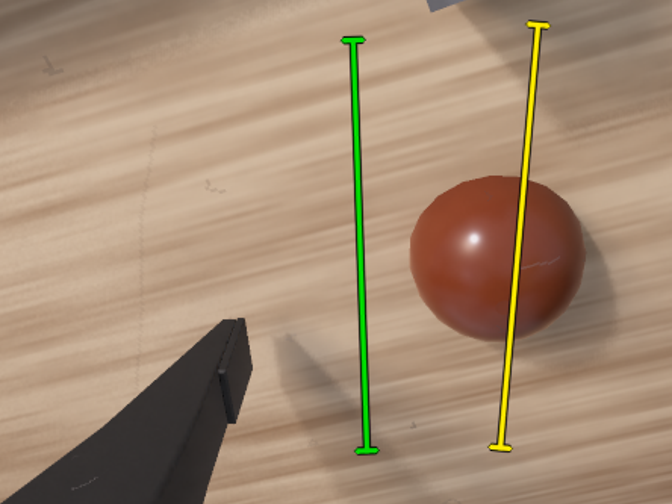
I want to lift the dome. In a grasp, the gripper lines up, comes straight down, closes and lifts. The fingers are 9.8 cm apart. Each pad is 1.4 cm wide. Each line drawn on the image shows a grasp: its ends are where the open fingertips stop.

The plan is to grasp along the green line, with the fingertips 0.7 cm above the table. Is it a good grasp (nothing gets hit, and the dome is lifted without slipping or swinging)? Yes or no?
No
